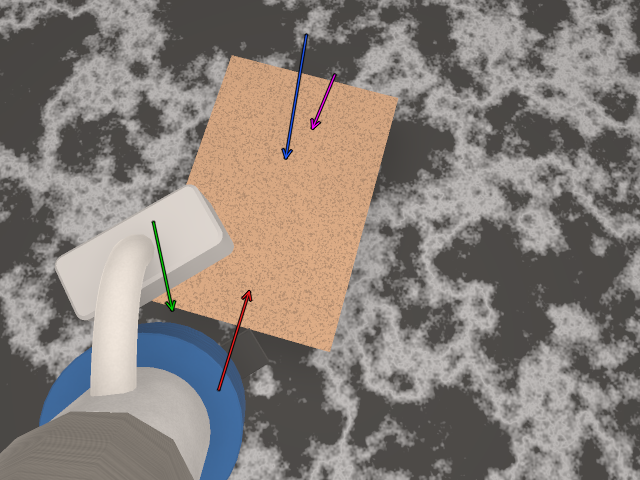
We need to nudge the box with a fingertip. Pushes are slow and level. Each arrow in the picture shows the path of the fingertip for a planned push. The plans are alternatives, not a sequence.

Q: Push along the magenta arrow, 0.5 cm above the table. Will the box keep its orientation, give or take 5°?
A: Yes

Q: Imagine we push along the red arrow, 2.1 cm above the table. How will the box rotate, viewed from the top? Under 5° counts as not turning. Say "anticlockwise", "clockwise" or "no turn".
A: no turn

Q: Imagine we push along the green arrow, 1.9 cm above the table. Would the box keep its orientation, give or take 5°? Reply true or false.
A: false
